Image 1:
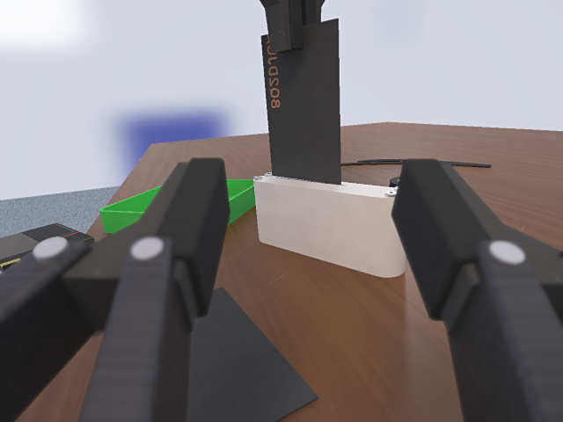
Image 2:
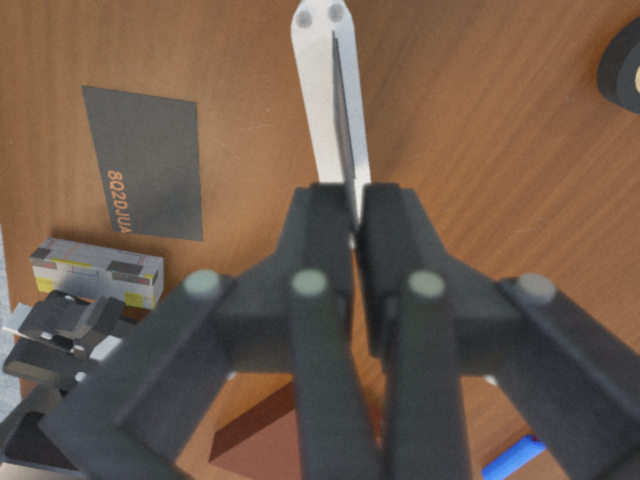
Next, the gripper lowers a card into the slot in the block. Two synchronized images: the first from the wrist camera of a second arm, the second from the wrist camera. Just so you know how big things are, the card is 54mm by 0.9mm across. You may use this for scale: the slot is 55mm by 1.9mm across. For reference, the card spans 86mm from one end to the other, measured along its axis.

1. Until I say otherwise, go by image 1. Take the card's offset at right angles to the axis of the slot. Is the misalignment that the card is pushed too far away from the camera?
Yes

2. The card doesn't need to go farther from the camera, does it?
No, it doesn't.

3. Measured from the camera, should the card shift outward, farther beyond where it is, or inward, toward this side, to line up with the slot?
Inward

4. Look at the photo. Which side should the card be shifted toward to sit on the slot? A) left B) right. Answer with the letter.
B

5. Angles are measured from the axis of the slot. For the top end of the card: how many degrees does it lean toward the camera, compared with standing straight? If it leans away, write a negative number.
+1.5°

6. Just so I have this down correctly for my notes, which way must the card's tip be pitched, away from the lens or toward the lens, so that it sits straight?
Toward

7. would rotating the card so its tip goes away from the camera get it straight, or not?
no
